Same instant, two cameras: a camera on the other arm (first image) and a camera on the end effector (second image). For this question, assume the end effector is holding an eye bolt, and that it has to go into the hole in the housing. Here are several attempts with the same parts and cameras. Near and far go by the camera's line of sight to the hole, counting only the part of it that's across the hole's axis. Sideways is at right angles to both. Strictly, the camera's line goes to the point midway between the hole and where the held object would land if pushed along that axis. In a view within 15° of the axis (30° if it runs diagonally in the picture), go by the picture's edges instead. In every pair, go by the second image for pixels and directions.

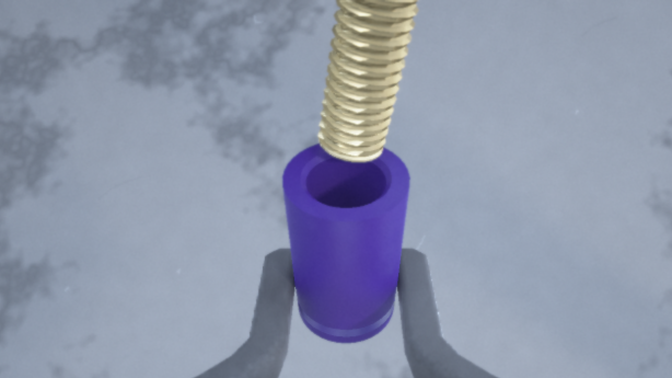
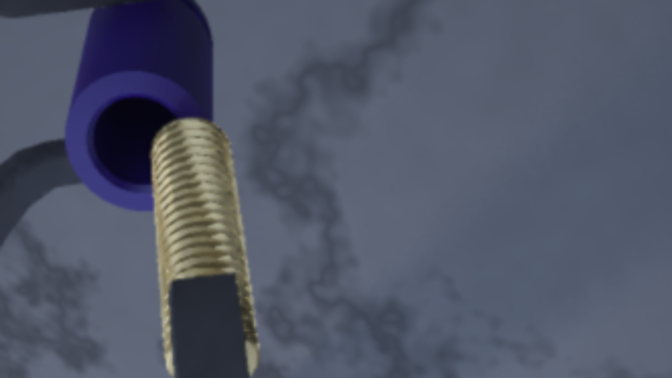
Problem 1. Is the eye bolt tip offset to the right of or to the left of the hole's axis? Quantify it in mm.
right, 5.0 mm

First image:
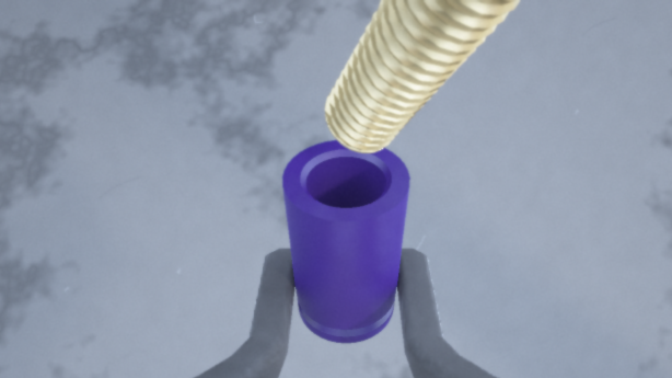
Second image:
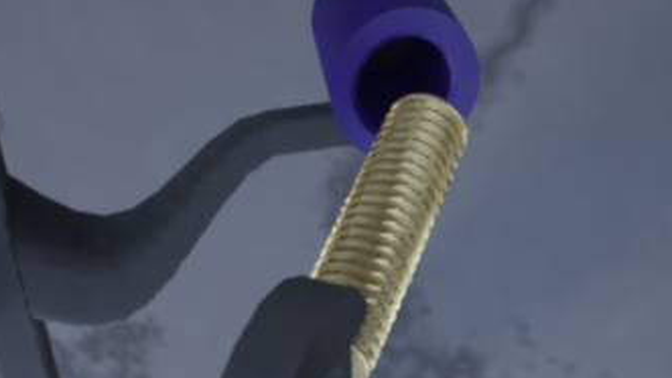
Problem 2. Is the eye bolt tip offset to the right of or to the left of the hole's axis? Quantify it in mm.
right, 0.5 mm
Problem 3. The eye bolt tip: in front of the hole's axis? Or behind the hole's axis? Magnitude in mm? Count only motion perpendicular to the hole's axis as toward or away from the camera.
behind, 1.8 mm

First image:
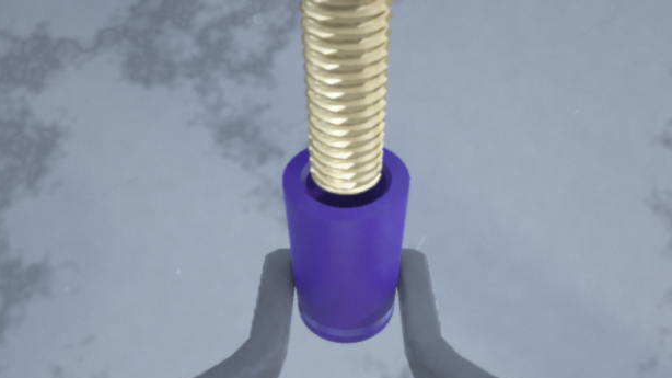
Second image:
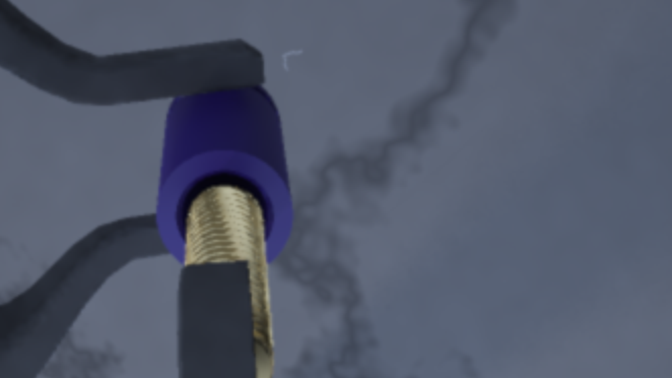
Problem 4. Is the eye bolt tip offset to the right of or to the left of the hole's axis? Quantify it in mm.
0.0 mm
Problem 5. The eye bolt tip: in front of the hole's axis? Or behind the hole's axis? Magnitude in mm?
0.0 mm

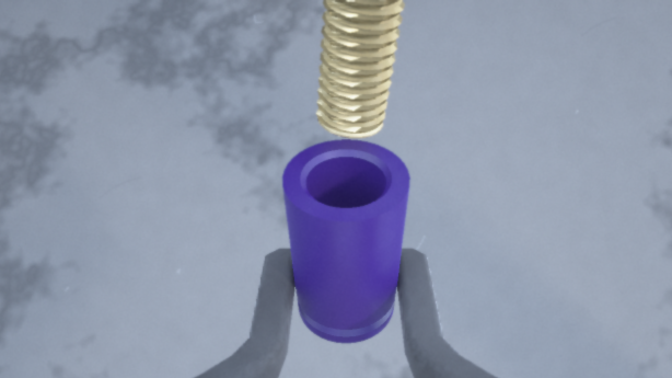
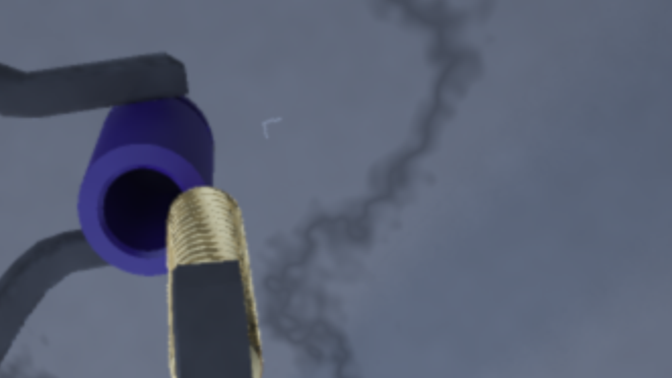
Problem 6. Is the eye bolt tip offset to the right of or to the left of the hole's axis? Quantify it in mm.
right, 6.3 mm
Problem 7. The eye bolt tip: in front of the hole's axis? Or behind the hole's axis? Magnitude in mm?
in front, 1.2 mm

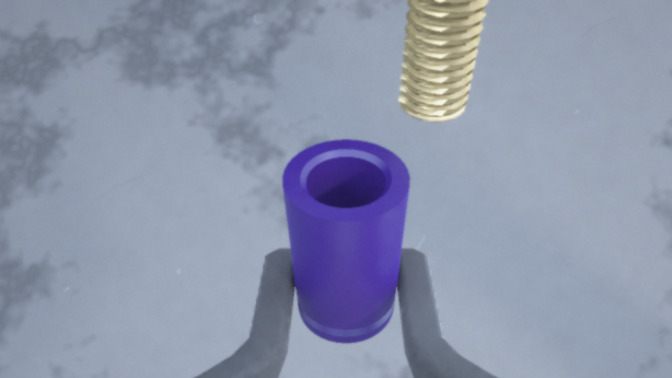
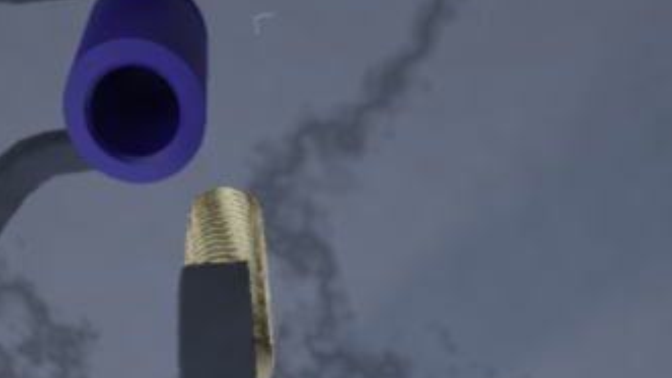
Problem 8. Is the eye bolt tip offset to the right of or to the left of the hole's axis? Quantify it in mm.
right, 9.9 mm
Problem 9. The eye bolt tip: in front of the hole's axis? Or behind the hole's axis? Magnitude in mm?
behind, 8.4 mm

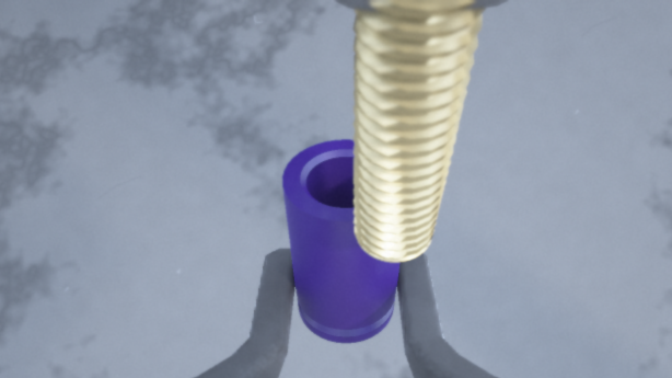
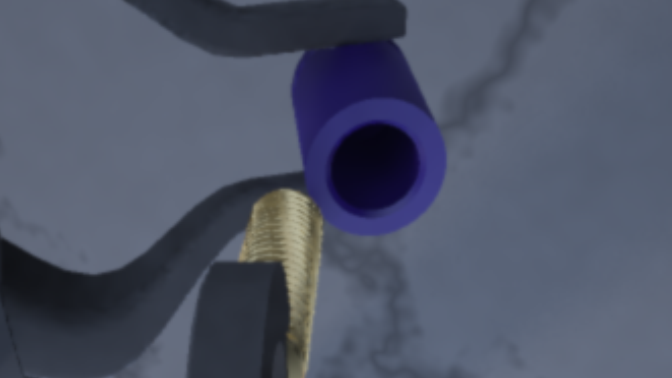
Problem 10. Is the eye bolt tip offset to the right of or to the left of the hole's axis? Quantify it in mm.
left, 10.1 mm
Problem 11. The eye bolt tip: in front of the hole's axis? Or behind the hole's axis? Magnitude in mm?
behind, 2.9 mm
